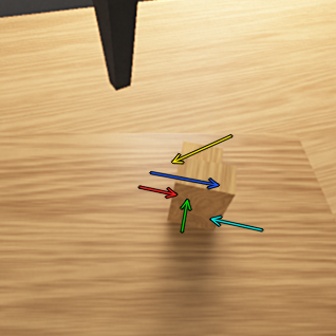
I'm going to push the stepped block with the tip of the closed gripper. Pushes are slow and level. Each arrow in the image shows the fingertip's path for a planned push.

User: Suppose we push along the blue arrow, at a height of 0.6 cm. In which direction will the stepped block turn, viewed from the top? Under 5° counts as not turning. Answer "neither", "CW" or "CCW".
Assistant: CW
